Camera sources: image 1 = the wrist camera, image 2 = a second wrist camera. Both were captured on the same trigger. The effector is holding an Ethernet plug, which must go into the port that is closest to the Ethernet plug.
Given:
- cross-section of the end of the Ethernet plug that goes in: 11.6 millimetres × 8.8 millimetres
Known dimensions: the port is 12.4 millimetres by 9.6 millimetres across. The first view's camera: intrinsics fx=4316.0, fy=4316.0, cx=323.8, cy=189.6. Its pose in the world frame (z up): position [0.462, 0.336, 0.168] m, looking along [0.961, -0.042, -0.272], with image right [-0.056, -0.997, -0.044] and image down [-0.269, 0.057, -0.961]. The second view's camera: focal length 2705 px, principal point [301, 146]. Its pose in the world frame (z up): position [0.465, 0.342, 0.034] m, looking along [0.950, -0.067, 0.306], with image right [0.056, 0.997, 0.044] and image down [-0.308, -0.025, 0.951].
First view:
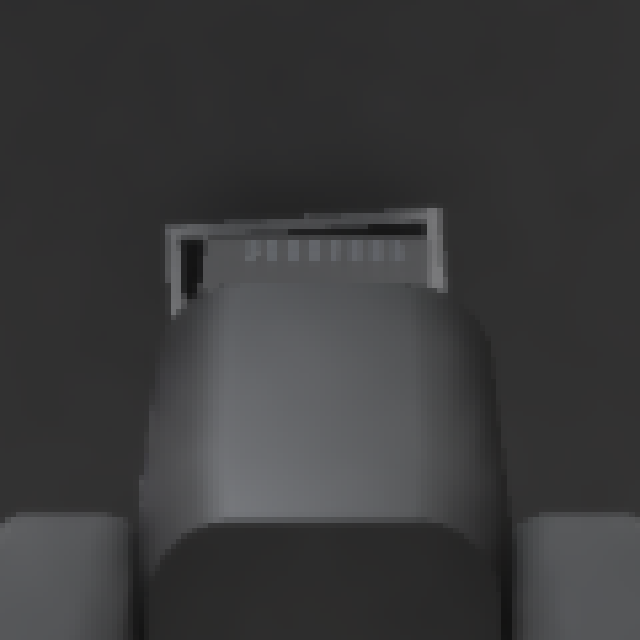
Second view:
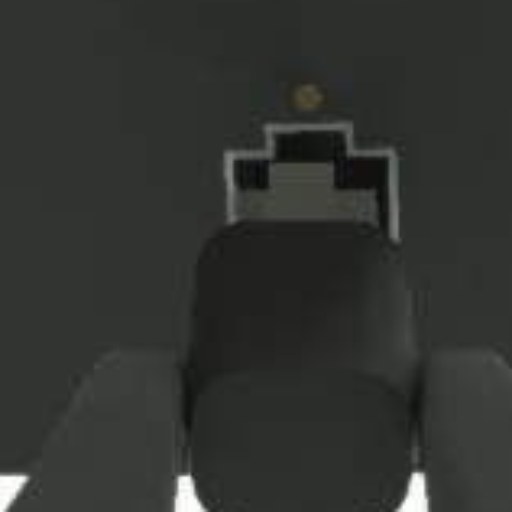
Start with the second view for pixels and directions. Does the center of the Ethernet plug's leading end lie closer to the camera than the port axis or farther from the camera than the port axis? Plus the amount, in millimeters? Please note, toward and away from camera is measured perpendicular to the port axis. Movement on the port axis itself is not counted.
1.2 mm farther
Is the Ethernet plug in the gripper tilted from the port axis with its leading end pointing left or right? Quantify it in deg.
5° left
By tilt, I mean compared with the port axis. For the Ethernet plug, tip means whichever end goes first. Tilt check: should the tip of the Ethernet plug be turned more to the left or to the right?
right
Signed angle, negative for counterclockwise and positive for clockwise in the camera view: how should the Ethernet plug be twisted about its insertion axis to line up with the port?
-2°
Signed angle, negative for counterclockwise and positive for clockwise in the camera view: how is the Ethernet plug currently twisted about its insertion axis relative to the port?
2°
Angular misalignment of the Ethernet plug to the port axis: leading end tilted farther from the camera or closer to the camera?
farther
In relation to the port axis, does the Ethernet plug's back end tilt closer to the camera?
yes
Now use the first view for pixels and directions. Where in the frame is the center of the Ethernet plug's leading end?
[324, 300]
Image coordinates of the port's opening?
[306, 300]
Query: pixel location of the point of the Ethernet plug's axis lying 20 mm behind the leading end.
[324, 441]
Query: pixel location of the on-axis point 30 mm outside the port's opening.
[364, 502]
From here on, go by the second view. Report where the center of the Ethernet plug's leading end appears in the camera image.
[301, 229]
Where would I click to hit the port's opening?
[312, 201]
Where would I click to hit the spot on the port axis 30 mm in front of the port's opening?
[275, 344]
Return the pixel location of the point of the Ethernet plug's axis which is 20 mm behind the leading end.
[301, 319]
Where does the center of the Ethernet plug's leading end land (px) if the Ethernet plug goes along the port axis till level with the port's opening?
[305, 214]
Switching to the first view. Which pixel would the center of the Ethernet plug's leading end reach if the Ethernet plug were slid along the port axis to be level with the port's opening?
[317, 279]
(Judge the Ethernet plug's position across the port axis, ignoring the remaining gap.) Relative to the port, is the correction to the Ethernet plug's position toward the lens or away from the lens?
Away from the lens
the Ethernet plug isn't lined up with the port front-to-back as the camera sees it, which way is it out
forward, toward the camera
